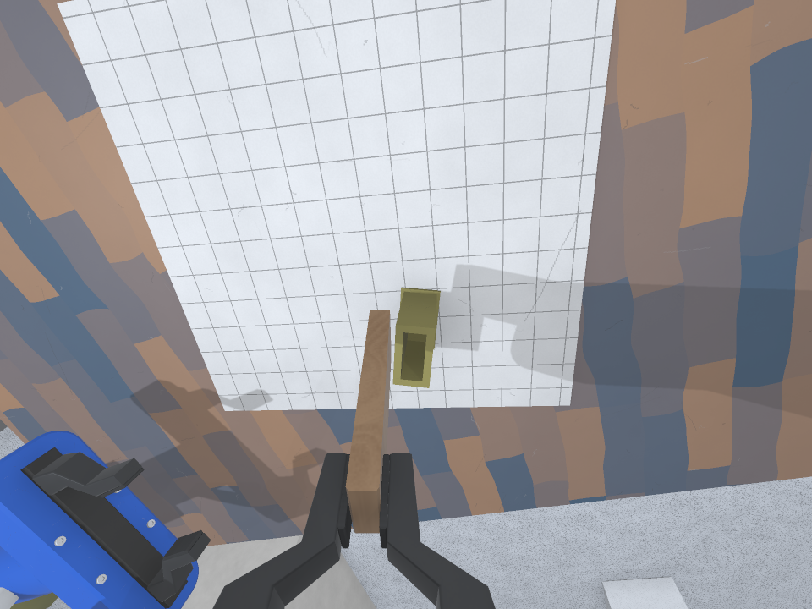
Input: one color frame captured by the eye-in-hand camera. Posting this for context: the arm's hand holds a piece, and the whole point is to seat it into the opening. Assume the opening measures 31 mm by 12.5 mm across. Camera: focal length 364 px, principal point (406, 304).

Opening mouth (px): (413, 357)
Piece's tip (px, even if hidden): (381, 332)
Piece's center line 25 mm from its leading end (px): (377, 369)
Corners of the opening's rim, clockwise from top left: (403, 332), (426, 334), (422, 381), (400, 379)
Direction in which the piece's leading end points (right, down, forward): [0.00, -0.58, 0.82]
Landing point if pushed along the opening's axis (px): (385, 319)
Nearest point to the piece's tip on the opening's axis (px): (411, 372)
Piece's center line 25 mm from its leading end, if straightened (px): (372, 361)
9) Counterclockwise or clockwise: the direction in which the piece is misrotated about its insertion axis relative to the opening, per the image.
counterclockwise
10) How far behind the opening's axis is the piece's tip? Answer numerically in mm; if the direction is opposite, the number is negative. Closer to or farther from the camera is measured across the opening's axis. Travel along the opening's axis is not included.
-20.1
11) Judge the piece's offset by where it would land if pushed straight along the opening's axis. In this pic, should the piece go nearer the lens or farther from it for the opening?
Farther
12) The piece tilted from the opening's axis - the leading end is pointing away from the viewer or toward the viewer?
Toward
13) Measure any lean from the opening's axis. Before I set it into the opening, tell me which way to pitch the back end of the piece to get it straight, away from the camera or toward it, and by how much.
Toward the camera by 8°
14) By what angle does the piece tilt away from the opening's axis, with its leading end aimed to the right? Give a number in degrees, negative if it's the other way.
-7
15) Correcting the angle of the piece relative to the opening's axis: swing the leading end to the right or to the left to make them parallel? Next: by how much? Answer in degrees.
7° right
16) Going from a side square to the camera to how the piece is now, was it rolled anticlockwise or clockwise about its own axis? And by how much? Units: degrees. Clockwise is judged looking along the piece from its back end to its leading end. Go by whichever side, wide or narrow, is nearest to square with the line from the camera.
6° anticlockwise
